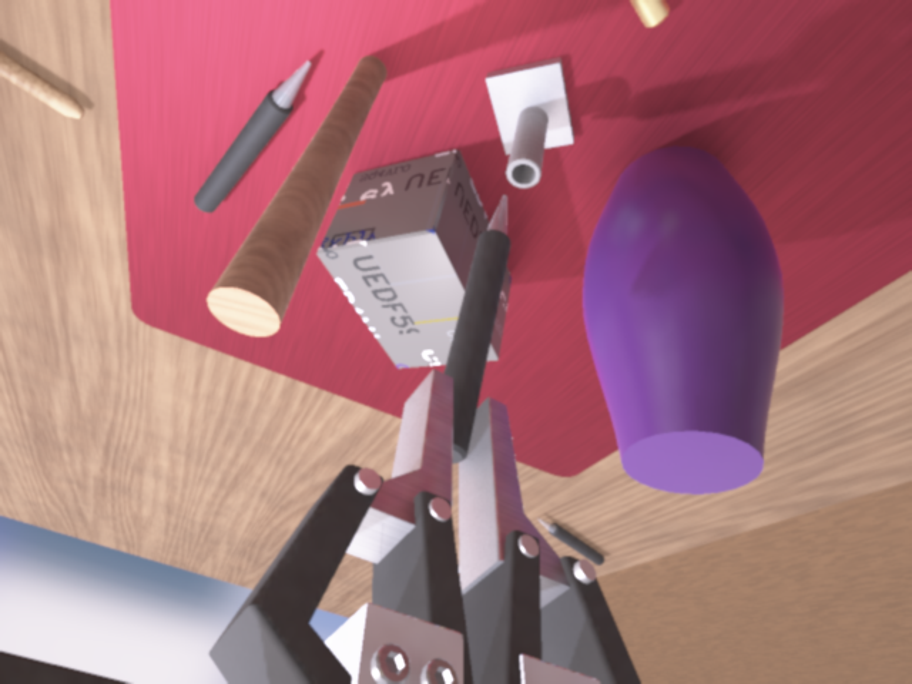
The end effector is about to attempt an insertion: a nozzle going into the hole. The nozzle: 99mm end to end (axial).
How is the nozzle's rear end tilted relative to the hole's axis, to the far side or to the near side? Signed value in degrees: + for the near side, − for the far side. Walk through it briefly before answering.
Leading end at [505, 197]
50 mm back along its center line: [479, 305]
If it were straight, that would be at [483, 304]
The difference has a component of 2.2 px to the far side
At about 2.25 px/mm, that's 2.2 / 2.25 = 1.0 mm
Its rear end leans asin(1.0 / 50) = 1° that way, so its leading end points to the near side
Final answer: -1
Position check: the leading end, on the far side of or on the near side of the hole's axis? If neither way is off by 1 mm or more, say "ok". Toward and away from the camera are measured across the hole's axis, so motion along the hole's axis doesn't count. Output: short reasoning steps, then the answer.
Leading end at [505, 197], hole at [523, 174]
Gap along the axis ≈ 0.2 mm
Pushed straight in, it lands at [505, 196]
Its miss has a component of 25.1 px to the far side
Scale that way ≈ 2.45 px/mm
Offset = 25.1 / 2.45 = 10.2 mm
Final answer: far side
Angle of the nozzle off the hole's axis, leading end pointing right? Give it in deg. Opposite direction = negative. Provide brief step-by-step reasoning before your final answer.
Leading end at [505, 197]
50 mm back along its center line: [479, 305]
If it were straight, that would be at [483, 304]
The difference has a component of 3.8 px left
At about 3.41 px/mm, that's 3.8 / 3.41 = 1.1 mm
Its rear end leans asin(1.1 / 50) = 1° that way, so its leading end points right
Final answer: 1
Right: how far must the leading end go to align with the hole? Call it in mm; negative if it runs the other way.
4.7
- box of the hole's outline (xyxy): [511, 163, 535, 184]
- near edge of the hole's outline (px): [525, 164]
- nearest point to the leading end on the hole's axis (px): [523, 174]
